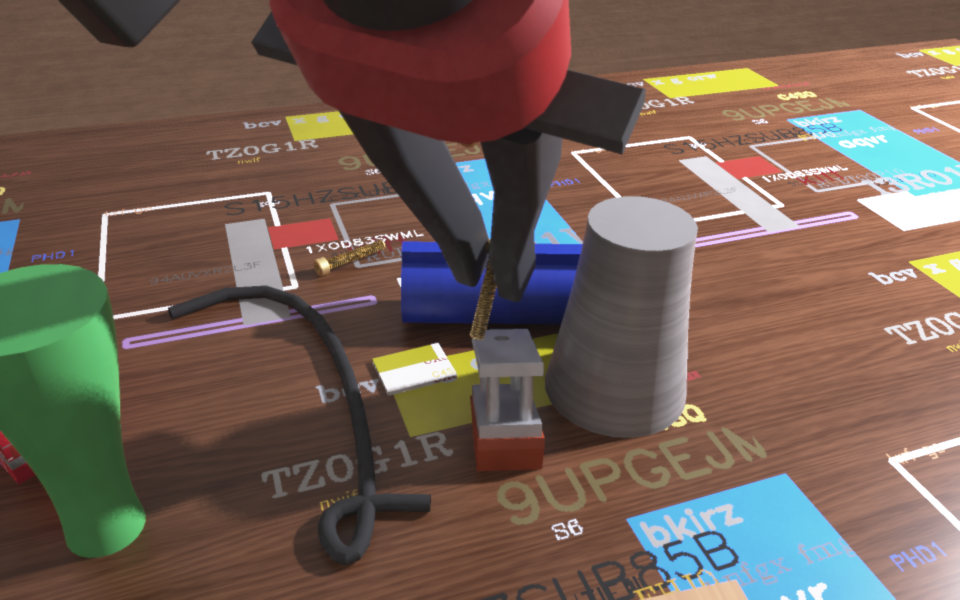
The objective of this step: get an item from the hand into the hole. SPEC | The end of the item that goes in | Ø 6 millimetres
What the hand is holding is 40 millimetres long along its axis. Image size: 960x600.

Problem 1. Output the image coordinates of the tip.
x=477, y=336

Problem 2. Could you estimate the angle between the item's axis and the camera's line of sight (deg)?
68.0°

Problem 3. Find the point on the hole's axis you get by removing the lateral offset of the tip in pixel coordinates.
x=501, y=330

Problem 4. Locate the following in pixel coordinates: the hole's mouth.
x=501, y=338

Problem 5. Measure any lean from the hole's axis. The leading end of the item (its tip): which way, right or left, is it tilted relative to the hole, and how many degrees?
Left, 12.5°

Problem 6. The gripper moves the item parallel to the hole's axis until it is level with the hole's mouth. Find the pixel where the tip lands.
x=477, y=345

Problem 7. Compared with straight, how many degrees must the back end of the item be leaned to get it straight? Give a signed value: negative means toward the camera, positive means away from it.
+4.5°

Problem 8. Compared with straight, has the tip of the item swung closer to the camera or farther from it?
farther

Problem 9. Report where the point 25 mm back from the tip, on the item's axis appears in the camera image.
x=490, y=278

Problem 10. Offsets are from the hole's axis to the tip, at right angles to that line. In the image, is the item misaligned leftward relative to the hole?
Yes

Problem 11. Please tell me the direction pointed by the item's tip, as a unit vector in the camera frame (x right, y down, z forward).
[-0.22, 0.92, 0.33]

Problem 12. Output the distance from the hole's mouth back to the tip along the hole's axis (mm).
3.5 mm

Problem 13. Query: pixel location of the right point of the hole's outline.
x=509, y=338

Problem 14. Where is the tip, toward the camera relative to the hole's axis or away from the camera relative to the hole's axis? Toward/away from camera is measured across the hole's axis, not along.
Toward

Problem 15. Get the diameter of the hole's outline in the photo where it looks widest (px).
16 px

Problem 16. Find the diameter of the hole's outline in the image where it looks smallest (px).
5 px

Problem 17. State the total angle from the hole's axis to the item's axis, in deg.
13.3°
